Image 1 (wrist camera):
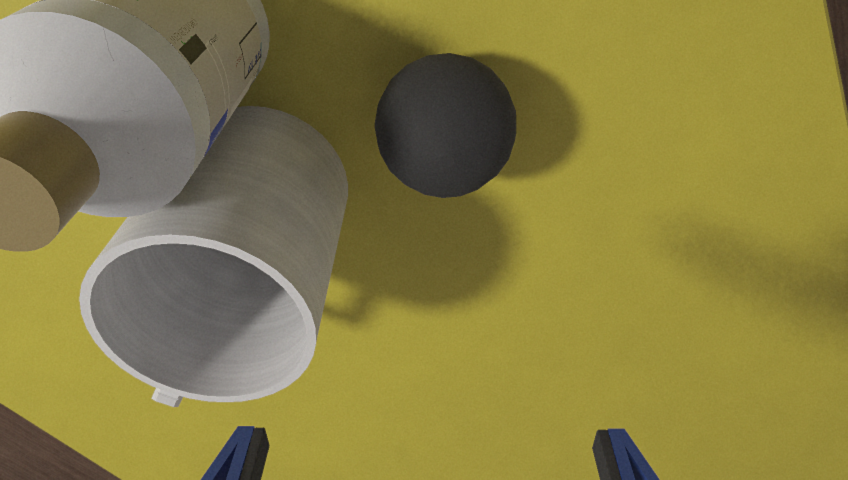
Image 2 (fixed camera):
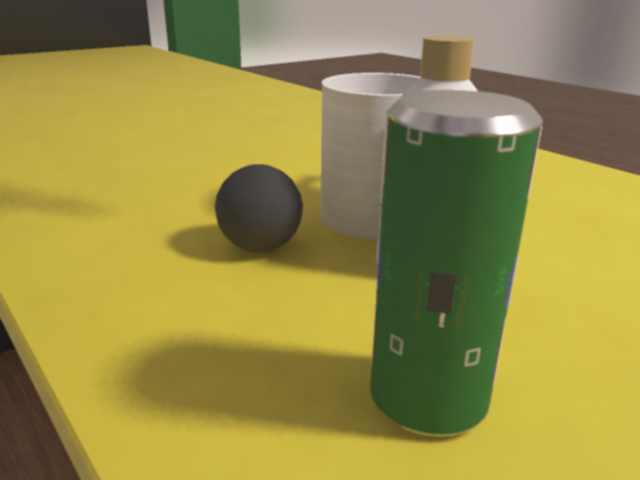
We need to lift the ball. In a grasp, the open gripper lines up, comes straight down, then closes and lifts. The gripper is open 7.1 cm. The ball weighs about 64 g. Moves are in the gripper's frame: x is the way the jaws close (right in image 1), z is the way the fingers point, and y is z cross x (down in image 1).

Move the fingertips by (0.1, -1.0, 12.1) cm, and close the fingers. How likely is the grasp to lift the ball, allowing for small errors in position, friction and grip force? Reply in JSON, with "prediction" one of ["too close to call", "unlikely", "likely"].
{"prediction": "unlikely"}

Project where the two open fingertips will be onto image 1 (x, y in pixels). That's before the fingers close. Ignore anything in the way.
(339, 142) and (529, 142)

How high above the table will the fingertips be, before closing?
5.7 cm
